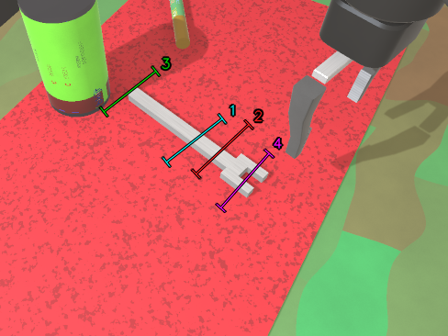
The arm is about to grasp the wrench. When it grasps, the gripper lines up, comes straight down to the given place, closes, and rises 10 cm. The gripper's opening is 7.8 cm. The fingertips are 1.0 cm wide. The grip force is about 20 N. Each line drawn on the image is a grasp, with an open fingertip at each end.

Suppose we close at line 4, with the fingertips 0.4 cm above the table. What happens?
It's held firmly, and lifts cleanly.
